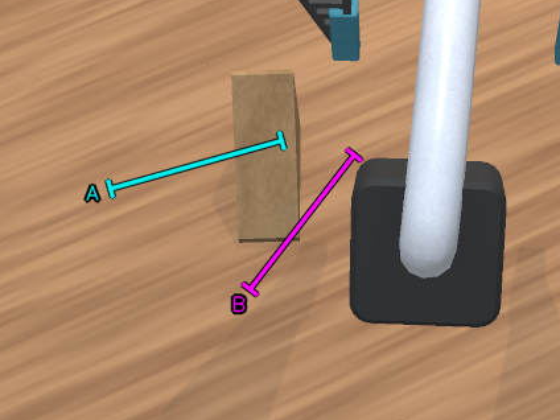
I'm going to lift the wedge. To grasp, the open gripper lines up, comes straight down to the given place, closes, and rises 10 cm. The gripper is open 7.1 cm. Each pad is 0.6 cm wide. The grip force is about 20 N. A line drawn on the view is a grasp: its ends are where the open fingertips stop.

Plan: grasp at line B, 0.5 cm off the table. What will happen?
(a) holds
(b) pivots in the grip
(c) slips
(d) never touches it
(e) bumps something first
c
